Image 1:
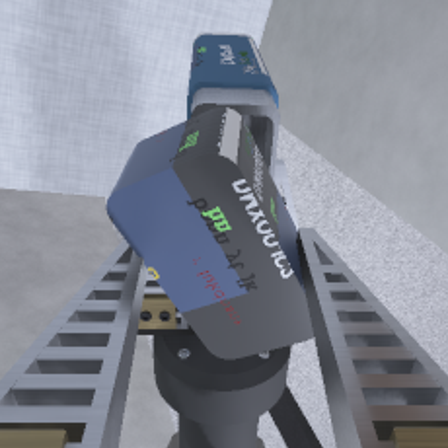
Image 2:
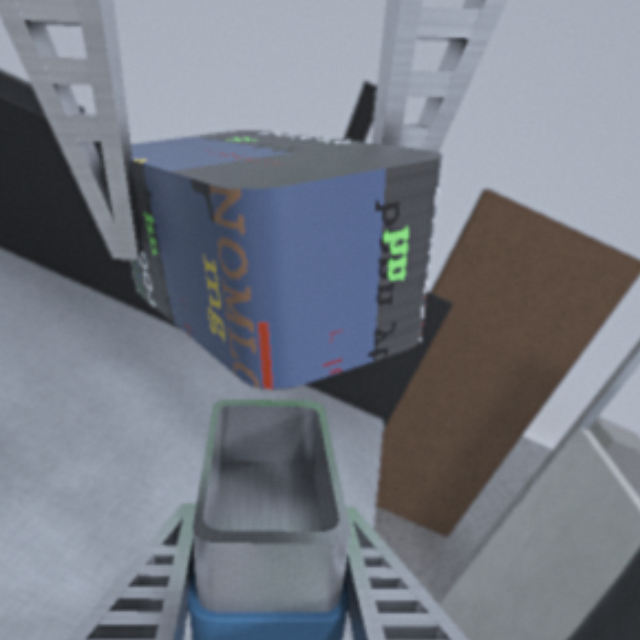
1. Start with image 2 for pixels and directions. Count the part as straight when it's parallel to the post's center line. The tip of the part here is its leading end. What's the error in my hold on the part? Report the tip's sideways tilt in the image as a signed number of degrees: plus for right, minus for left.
5.9°
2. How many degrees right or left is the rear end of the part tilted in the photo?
5.9° left.
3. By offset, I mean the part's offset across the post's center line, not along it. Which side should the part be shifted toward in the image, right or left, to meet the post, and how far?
Right, 3 mm
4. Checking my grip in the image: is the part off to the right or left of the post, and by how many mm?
Left, 3 mm
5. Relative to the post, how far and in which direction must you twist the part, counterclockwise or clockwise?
Twist it 28.2° clockwise.
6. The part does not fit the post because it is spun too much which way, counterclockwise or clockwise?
counterclockwise
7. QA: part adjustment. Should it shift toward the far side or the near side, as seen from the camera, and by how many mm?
Near side, 5 mm
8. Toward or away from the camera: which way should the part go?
Toward the camera
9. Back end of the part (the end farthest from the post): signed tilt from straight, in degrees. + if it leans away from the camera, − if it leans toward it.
-4.0°
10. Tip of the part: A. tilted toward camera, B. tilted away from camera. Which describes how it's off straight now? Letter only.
B
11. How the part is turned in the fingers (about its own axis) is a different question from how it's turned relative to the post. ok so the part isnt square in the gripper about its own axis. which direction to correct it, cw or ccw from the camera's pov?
cw
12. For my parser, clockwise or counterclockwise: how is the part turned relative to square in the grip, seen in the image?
counterclockwise
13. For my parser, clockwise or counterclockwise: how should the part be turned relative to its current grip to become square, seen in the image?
clockwise
